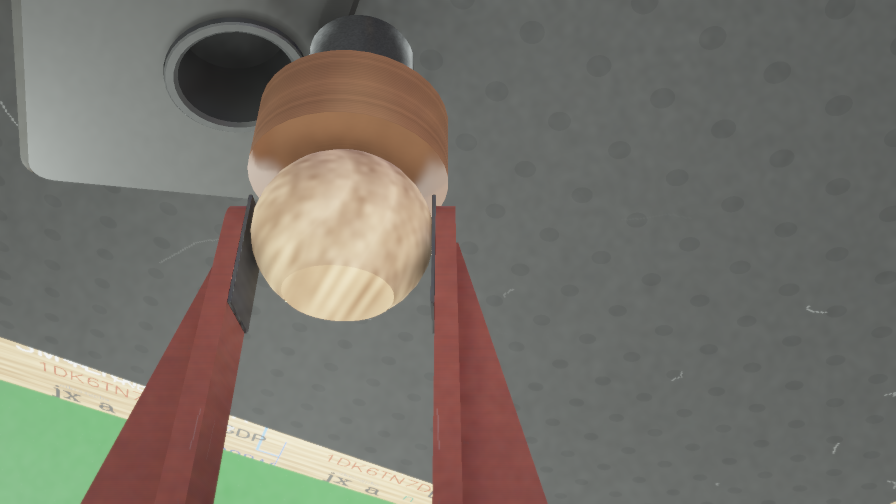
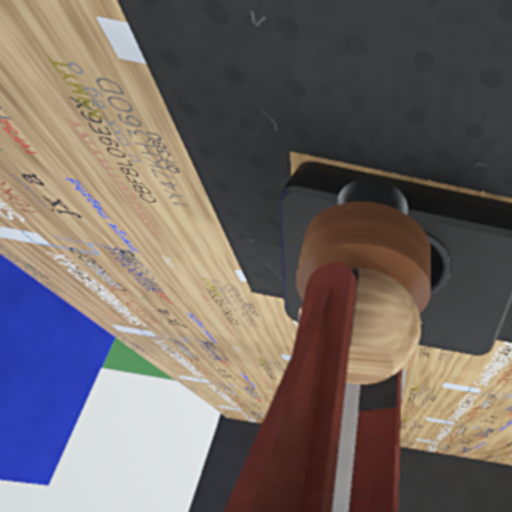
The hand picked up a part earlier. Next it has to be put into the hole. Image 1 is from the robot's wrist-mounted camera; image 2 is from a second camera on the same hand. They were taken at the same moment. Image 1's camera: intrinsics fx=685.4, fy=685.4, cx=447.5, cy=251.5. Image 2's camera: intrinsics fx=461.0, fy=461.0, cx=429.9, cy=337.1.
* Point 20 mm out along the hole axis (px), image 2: (403, 299)
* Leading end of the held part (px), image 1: (362, 55)
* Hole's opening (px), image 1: (238, 82)

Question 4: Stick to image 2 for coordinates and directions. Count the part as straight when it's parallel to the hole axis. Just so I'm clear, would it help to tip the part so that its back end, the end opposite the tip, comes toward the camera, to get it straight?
Yes

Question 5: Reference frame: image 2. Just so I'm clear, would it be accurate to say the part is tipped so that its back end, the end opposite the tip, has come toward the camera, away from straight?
No
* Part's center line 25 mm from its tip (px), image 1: (354, 134)
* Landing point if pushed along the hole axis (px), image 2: (374, 201)

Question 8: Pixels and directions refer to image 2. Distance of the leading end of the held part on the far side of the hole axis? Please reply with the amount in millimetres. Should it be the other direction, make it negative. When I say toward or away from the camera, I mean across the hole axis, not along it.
-23.5

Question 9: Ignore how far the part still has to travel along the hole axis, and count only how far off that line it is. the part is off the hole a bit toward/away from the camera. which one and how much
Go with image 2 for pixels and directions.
toward, 23.5 mm
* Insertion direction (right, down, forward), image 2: [0.08, -0.69, 0.72]
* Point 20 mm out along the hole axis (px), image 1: (243, 142)
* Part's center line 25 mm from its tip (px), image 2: (367, 258)
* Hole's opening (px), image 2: (409, 267)
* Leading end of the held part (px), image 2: (372, 205)

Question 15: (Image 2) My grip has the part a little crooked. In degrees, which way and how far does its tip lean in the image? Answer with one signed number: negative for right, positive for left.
8°
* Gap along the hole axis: 3.0 mm
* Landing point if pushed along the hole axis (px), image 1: (360, 47)

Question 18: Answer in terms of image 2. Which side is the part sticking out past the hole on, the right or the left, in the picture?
left

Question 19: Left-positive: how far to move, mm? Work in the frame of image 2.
-18.7 mm
